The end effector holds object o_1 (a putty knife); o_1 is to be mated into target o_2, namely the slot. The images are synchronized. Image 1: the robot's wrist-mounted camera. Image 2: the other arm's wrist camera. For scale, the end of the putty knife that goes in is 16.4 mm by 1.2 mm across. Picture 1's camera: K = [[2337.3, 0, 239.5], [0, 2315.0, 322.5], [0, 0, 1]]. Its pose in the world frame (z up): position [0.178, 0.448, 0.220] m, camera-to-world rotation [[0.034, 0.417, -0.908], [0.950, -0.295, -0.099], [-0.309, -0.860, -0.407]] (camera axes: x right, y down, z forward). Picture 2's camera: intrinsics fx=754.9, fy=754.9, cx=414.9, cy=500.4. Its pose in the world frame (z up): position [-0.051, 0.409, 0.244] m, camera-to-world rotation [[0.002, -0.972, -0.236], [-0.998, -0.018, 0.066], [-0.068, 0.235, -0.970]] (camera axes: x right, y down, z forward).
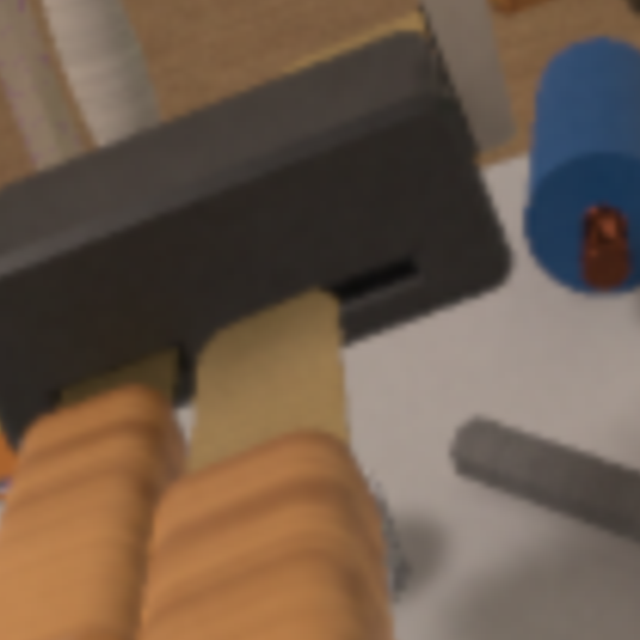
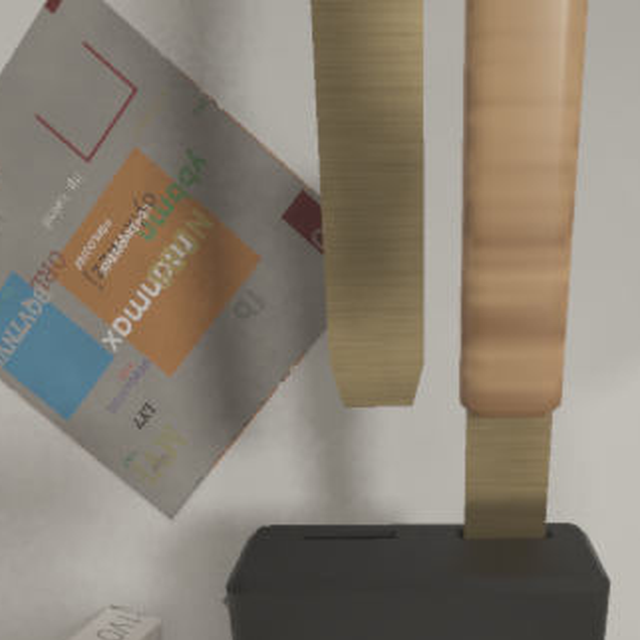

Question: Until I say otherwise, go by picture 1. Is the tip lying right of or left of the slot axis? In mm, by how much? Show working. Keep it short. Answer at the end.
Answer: Tip at (268, 312), slot at (351, 293)
Gap along the axis ≈ 29.4 mm
Pushed straight in, it lands at (268, 248)
Its miss has a component of 79.6 px left
Scale that way ≈ 7.85 px/mm
Offset = 79.6 / 7.85 = 10.1 mm
Final answer: 10.1 mm left
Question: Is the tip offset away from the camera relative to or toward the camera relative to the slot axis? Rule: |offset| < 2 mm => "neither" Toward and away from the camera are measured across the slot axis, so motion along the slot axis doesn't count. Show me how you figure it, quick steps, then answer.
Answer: Picture 1: tip at (268, 312), slot at (351, 293)
Picture 2: tip at (378, 406), slot at (347, 534)
Let g be the gap along the axis, d the offset away from picture 1's camera, and s the offset to the right in picture 1
s ≈ -10.1 mm
In picture 1 it looks 1.1 mm out along the axis: 0.27 g + 0.96 d + 0.06 s = 1.1
In picture 2 it looks 22.4 mm out along the axis: 0.91 g + 0.38 d + 0.17 s = 22.4
Solving: g = 29.2 mm, d = -6.4 mm
Final answer: toward
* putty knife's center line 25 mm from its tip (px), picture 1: (268, 377)
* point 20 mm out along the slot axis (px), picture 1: (356, 337)
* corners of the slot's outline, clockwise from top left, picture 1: (282, 308), (412, 259), (420, 277), (290, 326)
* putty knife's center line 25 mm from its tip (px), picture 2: (374, 258)
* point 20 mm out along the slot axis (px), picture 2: (342, 441)
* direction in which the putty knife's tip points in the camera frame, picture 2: [0.01, 0.92, 0.38]
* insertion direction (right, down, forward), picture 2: [0.01, 0.92, 0.38]
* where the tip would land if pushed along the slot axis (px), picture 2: (382, 555)
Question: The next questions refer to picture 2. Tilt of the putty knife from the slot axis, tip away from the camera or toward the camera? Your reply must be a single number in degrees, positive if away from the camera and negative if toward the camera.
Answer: 0
